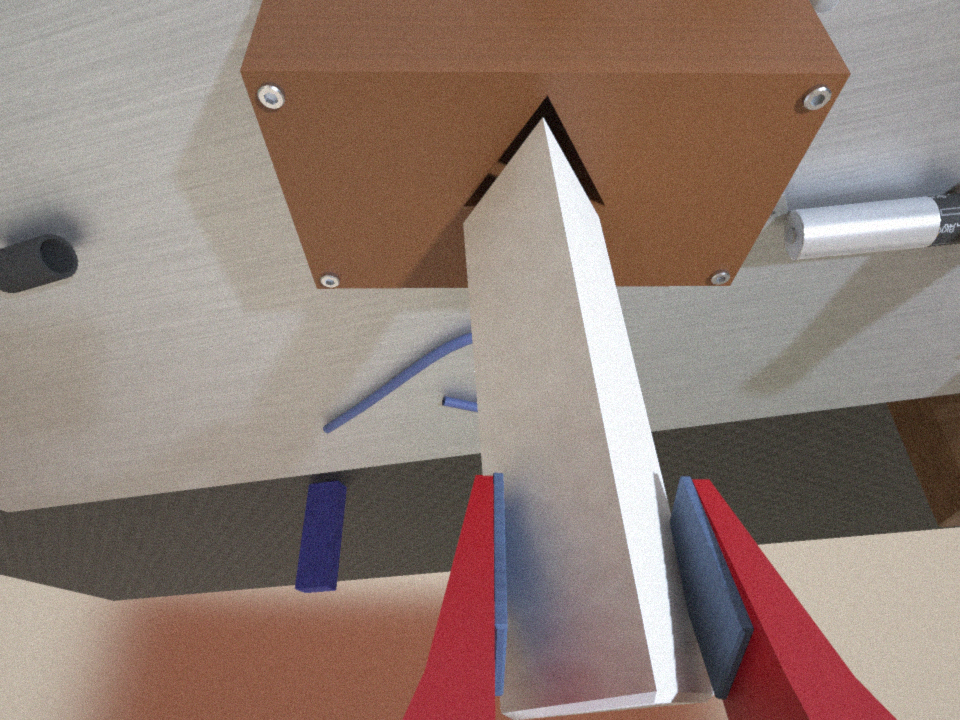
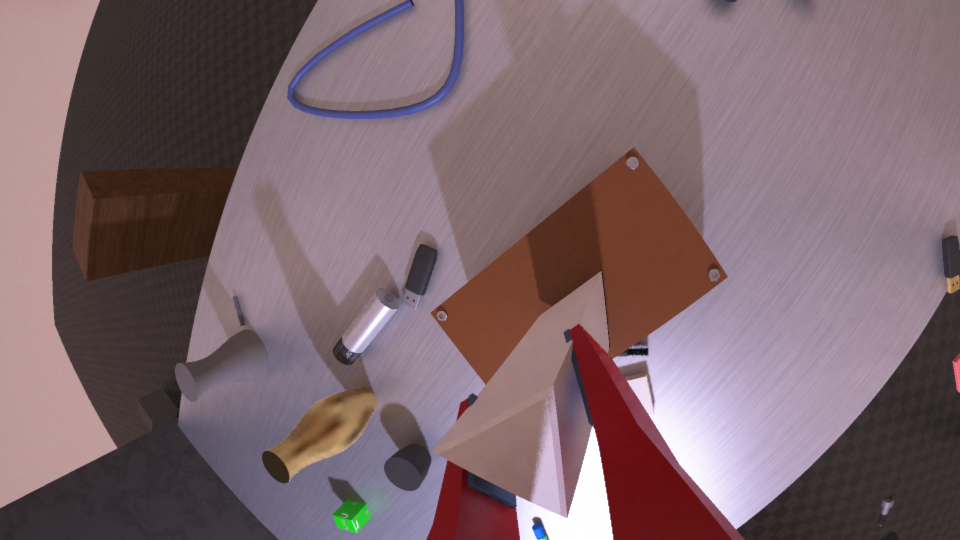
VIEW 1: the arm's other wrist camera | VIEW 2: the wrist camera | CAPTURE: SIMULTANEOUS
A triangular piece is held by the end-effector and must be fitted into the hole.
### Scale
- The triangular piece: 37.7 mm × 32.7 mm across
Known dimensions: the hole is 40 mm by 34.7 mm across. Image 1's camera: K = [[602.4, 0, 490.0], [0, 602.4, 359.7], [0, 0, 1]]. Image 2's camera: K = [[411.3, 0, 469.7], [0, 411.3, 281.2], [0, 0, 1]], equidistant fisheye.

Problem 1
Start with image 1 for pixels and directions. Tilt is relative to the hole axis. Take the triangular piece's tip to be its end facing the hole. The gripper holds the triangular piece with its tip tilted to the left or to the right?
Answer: The tip is tilted to the left.
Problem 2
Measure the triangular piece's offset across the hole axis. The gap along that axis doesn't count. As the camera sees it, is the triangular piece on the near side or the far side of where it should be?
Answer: the far side
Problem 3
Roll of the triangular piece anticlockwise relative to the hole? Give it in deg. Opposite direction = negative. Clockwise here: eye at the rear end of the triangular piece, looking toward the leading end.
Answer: 0
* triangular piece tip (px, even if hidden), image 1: (534,186)
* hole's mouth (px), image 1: (538,173)
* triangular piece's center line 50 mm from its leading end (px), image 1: (561,346)
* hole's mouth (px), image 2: (583,311)
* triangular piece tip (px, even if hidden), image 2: (583,310)
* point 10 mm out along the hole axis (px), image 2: (581,317)
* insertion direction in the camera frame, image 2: [0.34, -0.19, 0.92]
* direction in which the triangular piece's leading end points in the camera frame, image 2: [0.38, -0.22, 0.90]
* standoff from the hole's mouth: 4 mm
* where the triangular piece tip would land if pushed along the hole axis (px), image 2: (584,308)
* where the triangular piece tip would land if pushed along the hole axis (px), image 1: (533,176)
